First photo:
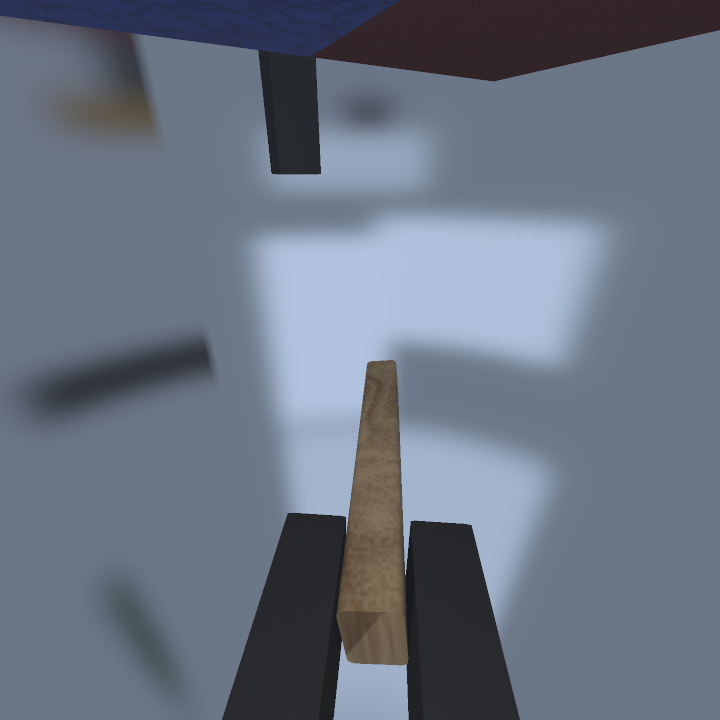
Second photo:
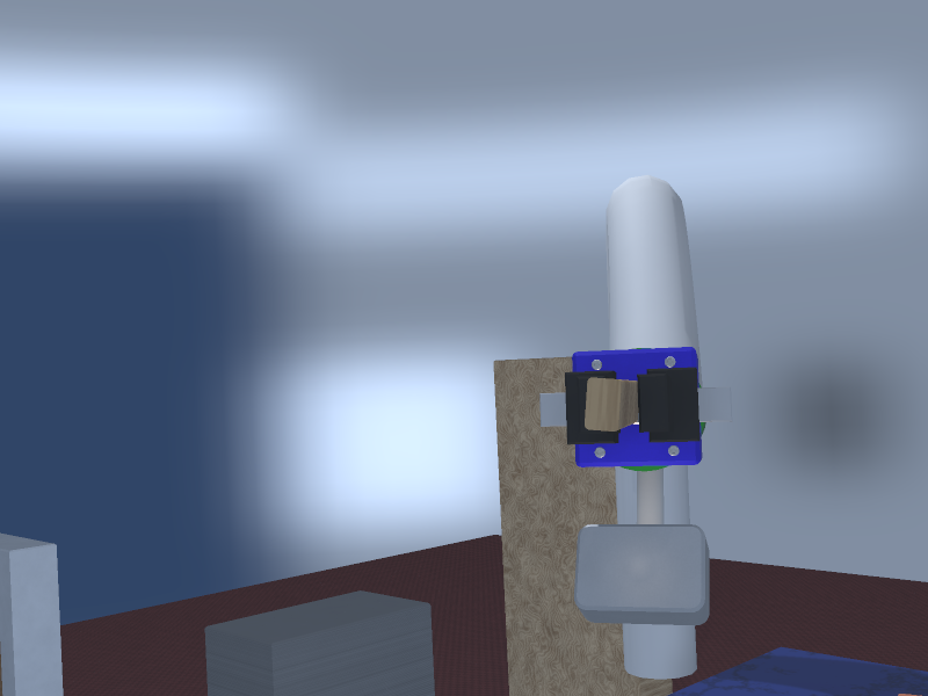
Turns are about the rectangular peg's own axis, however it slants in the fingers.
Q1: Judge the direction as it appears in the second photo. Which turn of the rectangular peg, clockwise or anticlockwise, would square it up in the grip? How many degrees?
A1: 6° anticlockwise
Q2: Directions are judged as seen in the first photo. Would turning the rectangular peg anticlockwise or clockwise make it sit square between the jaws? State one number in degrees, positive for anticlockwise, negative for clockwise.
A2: -6
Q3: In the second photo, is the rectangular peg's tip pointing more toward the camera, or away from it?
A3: Toward
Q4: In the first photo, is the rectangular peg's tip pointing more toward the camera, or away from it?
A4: Away
